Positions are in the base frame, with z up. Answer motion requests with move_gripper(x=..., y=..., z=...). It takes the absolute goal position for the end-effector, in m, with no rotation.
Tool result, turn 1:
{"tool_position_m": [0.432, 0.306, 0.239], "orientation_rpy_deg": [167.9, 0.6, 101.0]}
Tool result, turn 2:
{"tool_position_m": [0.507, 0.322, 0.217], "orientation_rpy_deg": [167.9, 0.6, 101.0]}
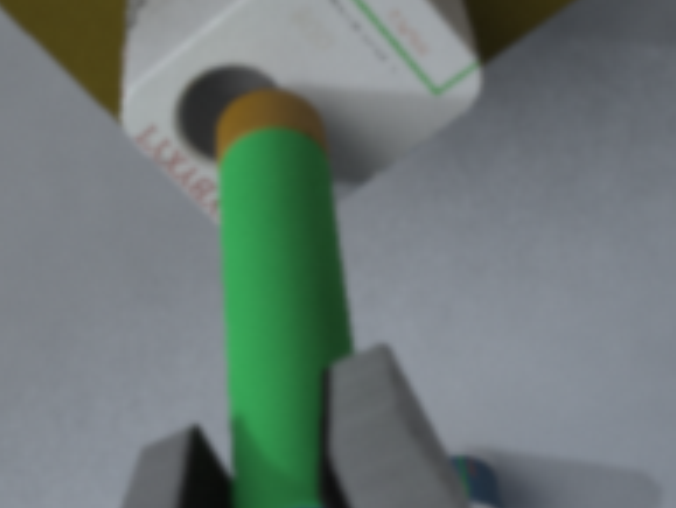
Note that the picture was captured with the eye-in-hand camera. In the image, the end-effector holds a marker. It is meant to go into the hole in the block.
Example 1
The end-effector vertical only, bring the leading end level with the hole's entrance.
move_gripper(x=0.507, y=0.322, z=0.217)
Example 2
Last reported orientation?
[167.9, 0.6, 101.0]
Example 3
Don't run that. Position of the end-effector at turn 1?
[0.432, 0.306, 0.239]
